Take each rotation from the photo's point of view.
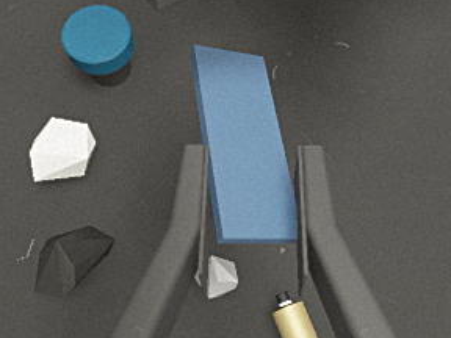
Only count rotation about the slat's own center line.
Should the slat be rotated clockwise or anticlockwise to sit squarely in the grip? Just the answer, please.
anticlockwise
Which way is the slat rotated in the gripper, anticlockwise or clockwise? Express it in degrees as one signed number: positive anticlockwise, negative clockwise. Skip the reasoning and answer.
-25
